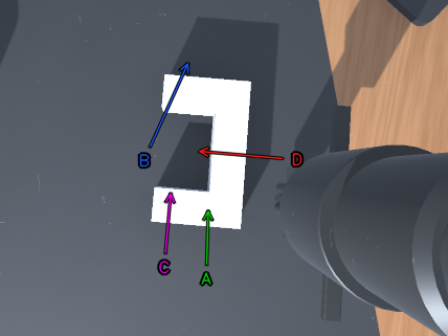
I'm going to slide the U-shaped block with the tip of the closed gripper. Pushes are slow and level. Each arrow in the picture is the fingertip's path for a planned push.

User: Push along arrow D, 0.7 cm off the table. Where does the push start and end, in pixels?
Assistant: From (282, 158) to (199, 151)

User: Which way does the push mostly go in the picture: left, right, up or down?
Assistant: left

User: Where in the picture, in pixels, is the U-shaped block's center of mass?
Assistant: (209, 152)

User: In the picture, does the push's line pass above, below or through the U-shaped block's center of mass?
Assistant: Through it

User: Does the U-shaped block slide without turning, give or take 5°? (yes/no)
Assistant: yes
